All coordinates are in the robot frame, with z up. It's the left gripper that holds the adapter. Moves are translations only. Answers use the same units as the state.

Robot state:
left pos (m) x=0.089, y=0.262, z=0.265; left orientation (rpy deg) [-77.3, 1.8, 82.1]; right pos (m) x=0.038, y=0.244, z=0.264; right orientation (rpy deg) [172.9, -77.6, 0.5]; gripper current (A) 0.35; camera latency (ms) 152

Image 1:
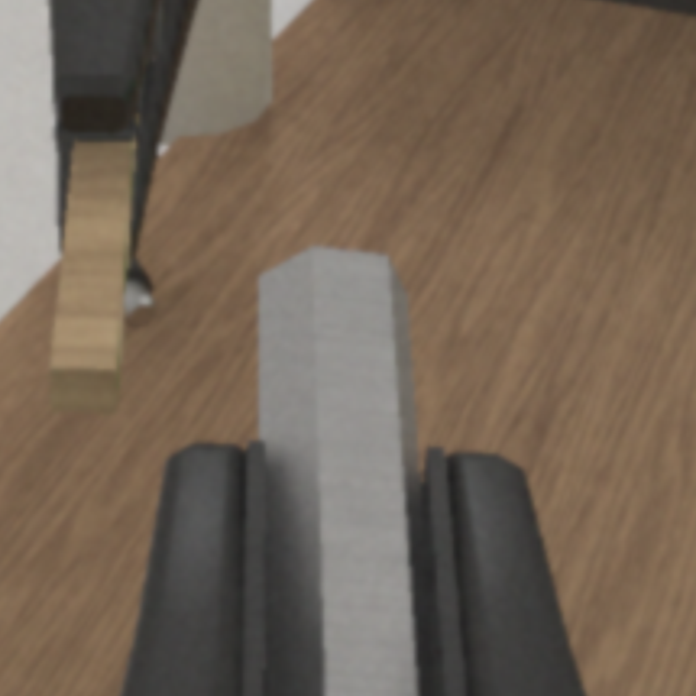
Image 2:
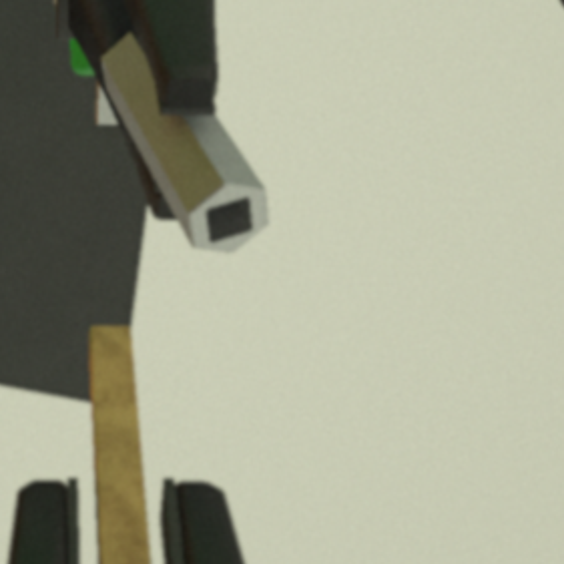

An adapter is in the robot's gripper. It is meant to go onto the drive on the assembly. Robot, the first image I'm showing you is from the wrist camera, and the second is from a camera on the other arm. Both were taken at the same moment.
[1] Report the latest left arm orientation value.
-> [-77.3, 1.8, 82.1]

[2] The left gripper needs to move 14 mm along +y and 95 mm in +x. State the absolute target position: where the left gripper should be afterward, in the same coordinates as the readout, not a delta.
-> x=0.184, y=0.276, z=0.265
